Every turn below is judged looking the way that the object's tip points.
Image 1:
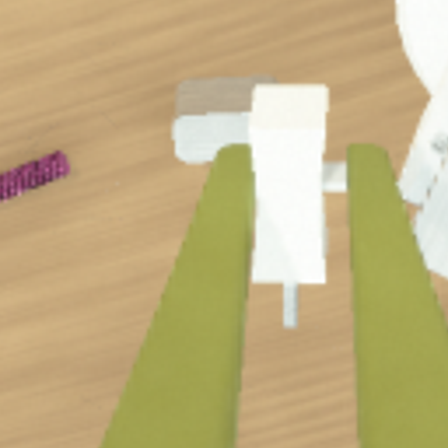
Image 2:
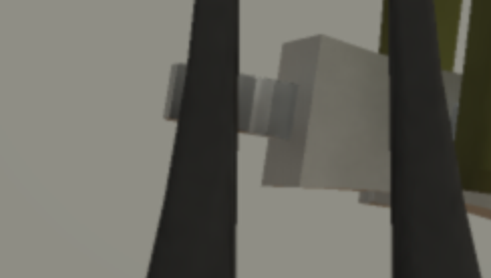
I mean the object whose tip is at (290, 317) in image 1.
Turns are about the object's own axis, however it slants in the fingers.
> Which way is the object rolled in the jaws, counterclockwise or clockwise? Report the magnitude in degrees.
clockwise, 1.6°

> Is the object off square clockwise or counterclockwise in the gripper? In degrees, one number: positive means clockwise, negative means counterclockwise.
1.6
